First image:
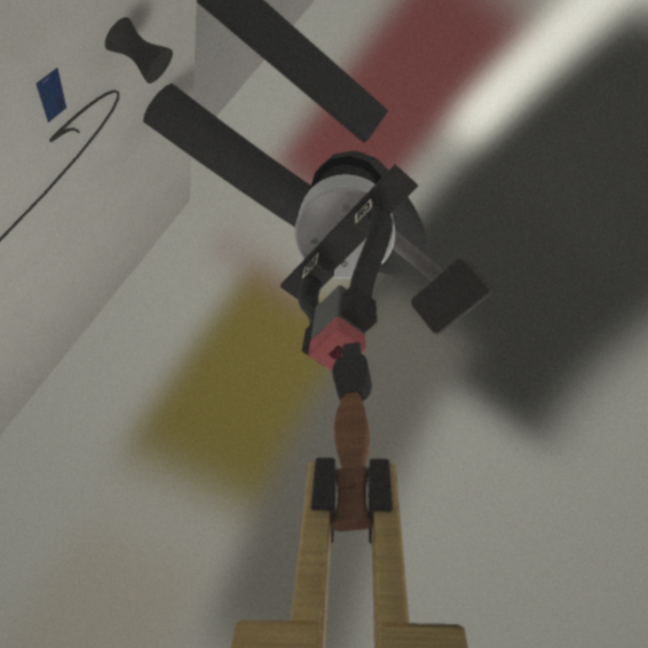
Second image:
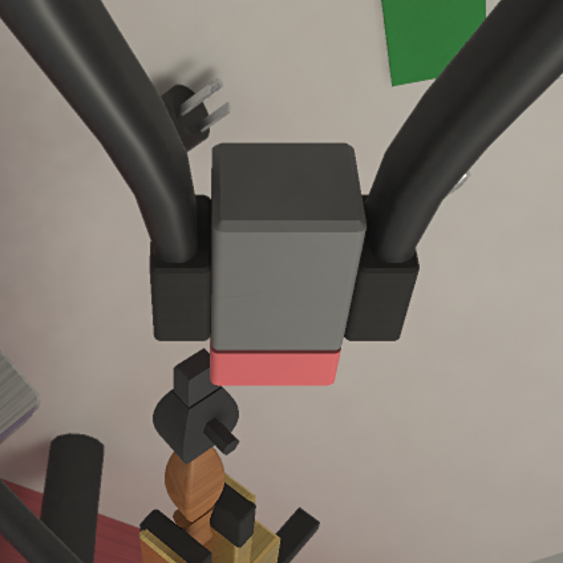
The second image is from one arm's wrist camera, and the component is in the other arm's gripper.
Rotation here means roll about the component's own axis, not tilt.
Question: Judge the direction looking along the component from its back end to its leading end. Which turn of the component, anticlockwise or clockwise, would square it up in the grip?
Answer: clockwise
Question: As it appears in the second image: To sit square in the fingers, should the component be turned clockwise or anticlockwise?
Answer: anticlockwise
